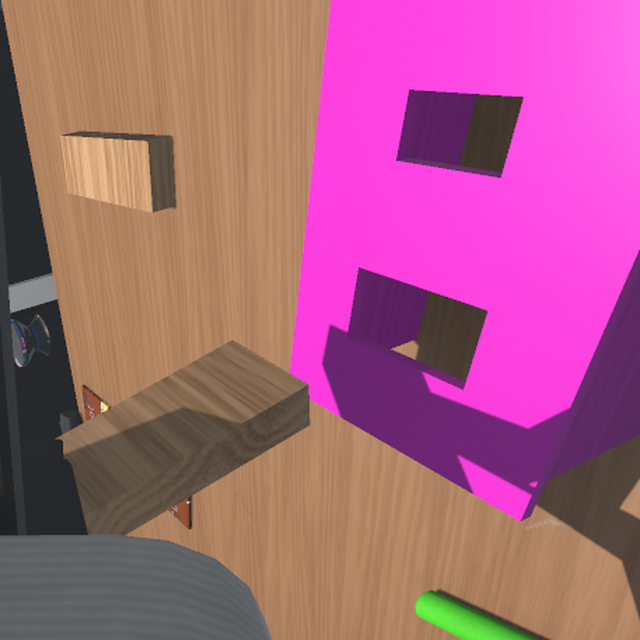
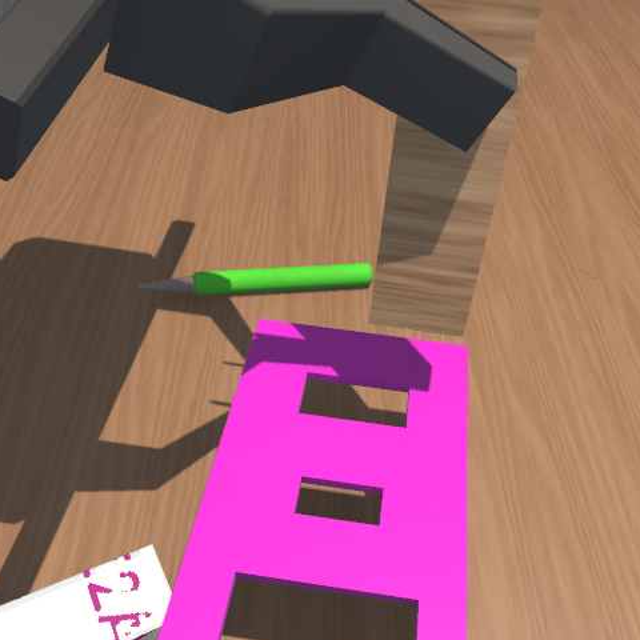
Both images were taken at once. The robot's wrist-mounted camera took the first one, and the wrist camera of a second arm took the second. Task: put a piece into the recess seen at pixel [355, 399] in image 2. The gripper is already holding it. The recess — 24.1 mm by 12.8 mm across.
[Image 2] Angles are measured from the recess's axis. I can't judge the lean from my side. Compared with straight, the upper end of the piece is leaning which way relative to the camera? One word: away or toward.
away
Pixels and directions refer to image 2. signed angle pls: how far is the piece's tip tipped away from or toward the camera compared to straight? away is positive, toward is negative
-11.1°
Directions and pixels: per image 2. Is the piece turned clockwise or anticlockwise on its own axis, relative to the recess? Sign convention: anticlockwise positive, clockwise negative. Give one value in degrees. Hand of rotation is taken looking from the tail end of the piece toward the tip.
-1.1
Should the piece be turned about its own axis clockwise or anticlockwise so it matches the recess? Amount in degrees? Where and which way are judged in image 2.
anticlockwise, 1.1 deg
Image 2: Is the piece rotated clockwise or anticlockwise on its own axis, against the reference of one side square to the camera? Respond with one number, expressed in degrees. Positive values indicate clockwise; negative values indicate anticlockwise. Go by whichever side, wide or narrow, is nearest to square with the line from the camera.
-2.8
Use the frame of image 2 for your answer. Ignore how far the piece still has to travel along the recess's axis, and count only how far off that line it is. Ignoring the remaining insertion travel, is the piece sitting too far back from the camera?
Yes.
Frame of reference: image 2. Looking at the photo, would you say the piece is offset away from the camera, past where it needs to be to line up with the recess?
Yes
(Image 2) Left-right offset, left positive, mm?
-10.5 mm
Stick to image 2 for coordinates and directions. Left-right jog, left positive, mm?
10.5 mm
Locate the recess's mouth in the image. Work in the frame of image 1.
(408, 325)
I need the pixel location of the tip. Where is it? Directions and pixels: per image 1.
(270, 380)
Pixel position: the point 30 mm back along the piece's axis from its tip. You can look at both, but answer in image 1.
(125, 464)
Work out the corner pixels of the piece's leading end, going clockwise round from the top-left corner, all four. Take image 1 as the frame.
(233, 339), (309, 384), (310, 424), (237, 377)
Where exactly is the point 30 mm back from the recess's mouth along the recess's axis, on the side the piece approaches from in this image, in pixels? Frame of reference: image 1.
(258, 382)
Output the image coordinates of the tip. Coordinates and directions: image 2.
(416, 320)
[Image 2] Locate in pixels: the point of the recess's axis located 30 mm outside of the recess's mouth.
(367, 295)
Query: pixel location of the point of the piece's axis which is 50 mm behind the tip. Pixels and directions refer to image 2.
(464, 61)
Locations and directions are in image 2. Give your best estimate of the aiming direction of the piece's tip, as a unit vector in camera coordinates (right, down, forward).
[-0.08, 0.78, 0.62]
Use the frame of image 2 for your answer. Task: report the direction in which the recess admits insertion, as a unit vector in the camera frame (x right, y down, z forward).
[-0.05, 0.65, 0.76]
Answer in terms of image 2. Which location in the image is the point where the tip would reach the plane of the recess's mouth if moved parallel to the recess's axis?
(404, 378)
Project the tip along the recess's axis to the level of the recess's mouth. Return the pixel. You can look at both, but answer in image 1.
(350, 350)
